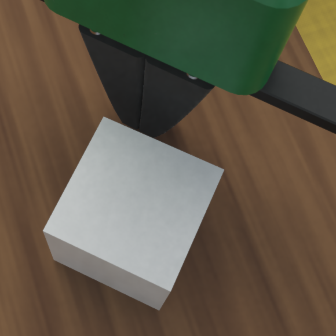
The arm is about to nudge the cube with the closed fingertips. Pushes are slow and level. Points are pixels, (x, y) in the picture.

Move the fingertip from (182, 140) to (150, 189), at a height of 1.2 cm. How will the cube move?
It slides along with almost no turn.
